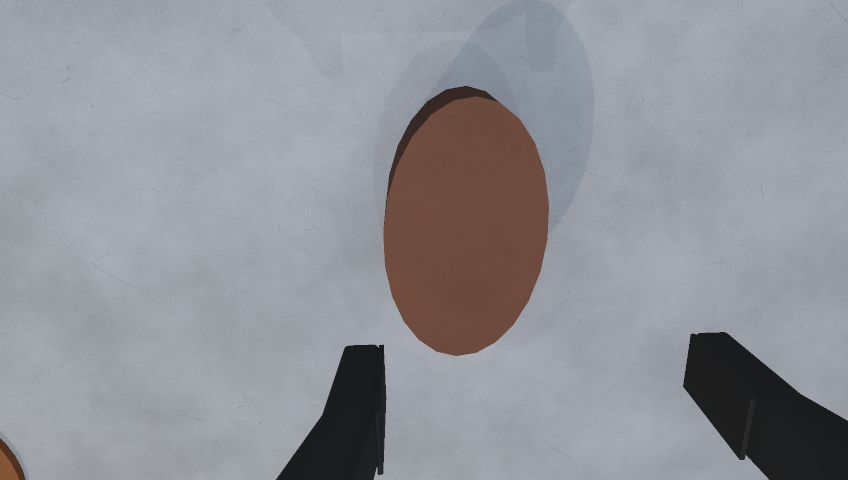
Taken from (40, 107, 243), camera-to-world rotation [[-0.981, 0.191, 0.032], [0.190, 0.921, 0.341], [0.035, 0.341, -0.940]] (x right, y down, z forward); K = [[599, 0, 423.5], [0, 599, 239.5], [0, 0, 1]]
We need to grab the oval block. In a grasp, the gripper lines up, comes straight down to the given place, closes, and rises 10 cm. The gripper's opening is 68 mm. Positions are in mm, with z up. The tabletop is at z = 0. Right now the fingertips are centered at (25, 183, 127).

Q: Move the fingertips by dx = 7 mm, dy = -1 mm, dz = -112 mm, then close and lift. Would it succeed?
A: Yes.

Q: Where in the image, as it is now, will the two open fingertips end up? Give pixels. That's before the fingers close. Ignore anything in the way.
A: (375, 219) and (545, 214)
